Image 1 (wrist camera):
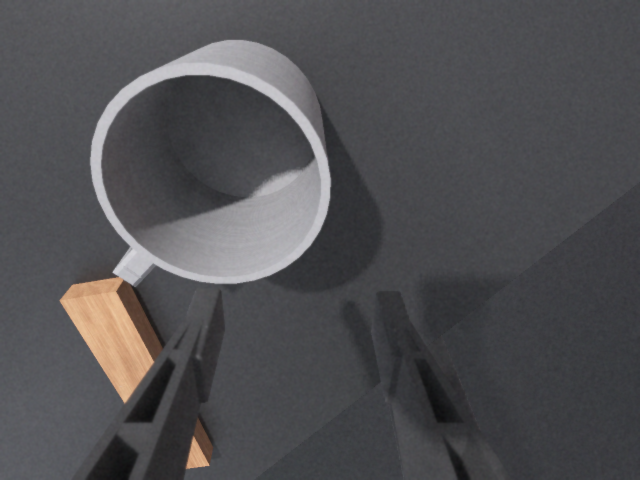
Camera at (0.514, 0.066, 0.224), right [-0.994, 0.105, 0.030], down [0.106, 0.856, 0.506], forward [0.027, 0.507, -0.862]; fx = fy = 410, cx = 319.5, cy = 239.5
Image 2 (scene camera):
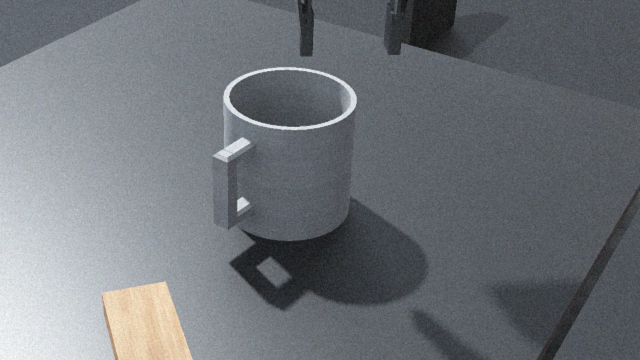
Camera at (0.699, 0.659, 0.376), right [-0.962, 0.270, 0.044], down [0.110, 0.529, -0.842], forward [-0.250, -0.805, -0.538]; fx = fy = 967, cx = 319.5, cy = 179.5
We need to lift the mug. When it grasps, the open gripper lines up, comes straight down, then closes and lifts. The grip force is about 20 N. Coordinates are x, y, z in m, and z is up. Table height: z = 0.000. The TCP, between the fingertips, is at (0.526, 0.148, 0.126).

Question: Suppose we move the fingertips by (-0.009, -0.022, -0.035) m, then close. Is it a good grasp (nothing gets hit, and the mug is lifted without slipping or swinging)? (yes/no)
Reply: no

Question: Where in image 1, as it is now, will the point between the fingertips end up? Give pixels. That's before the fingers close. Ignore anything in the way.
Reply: (317, 196)

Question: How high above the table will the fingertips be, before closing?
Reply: 0.091 m

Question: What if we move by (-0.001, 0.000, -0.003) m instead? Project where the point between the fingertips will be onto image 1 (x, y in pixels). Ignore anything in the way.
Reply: (303, 305)

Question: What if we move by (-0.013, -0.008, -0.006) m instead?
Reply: (338, 274)
